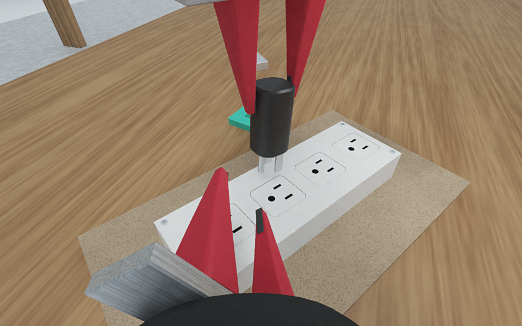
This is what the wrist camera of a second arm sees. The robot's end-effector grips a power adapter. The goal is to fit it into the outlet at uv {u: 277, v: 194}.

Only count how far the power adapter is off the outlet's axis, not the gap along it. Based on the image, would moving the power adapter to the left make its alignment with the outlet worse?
Yes
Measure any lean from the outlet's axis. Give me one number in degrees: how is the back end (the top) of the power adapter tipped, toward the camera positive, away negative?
-6°
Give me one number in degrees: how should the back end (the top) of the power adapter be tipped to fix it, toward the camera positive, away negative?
+6°
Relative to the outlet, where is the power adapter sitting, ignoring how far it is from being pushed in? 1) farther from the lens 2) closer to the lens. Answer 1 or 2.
1
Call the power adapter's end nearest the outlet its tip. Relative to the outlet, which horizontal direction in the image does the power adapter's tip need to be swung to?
Right
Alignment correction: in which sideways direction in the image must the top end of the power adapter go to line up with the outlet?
Left
